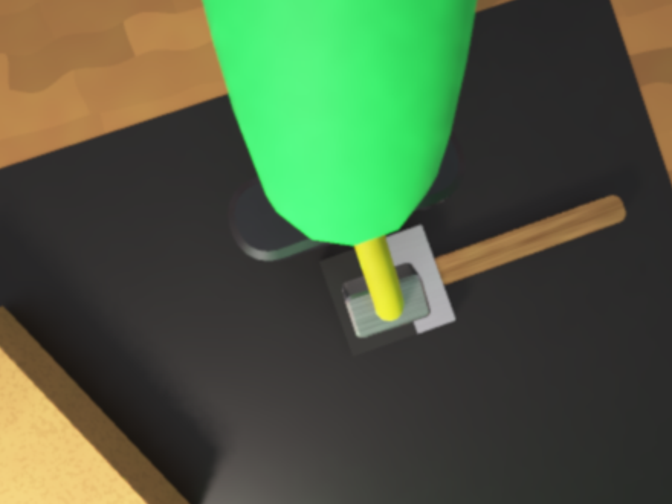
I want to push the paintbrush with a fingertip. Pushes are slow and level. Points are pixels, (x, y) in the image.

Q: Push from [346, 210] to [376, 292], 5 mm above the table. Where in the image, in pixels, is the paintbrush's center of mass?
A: [437, 272]

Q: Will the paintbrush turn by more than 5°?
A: Yes.
